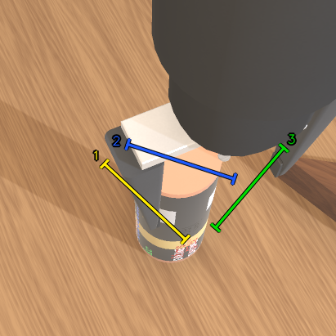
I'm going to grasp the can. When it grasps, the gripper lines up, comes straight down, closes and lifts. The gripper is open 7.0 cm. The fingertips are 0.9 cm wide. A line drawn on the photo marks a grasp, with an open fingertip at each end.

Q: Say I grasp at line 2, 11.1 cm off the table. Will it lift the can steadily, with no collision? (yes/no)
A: yes
